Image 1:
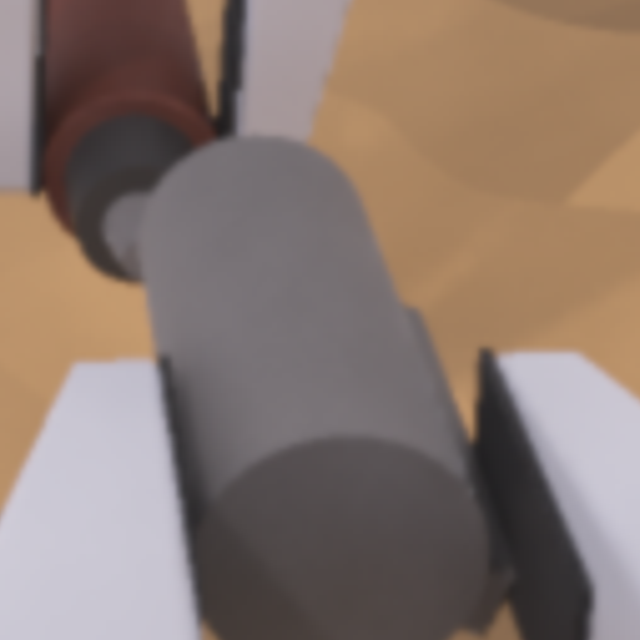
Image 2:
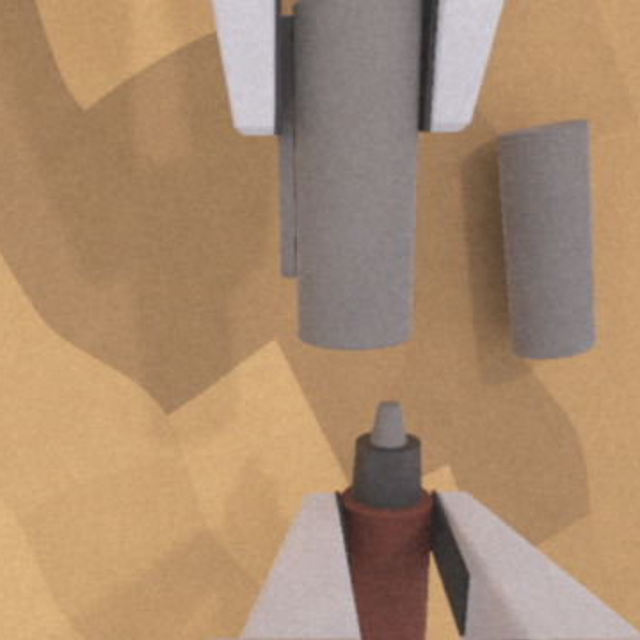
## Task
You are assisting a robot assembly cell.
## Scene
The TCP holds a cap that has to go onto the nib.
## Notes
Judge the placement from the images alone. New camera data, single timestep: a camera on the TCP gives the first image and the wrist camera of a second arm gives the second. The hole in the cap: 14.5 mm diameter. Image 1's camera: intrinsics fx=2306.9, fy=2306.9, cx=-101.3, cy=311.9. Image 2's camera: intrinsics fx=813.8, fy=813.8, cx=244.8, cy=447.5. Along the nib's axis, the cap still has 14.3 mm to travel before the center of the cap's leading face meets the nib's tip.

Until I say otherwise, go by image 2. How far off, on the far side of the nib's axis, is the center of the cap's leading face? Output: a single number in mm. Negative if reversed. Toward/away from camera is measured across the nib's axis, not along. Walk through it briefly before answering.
Image 2: leading end at (353, 336), nib at (389, 404)
Image 1: leading end at (252, 239), nib at (144, 260)
Let g be the gap along the axis, d the offset away from image 2's camera, and s the offset to the right in image 2
s ≈ -6.2 mm
In image 2 it looks 10.8 mm out along the axis: 0.95 g + 0.3 d + 0.01 s = 10.8
In image 1 it looks -0.5 mm out along the axis: 0.44 g + 0.86 d - 0.25 s = -0.5
Solving: g = 14.5 mm, d = -9.8 mm
Answer: -9.8
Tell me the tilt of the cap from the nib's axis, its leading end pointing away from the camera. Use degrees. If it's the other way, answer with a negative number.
+1
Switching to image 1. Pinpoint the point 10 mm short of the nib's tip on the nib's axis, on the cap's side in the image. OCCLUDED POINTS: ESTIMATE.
(151, 312)
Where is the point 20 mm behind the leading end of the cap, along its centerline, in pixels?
(283, 354)
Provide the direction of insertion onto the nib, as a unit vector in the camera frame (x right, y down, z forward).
[0.03, -0.45, 0.89]
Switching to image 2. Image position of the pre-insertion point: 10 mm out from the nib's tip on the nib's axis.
(391, 349)
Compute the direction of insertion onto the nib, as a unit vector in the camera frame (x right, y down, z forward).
[0.03, 0.94, 0.35]
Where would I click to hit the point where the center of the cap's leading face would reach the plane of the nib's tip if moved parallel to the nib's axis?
(352, 420)
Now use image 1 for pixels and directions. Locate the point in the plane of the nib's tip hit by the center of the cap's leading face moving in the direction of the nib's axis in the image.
(235, 167)
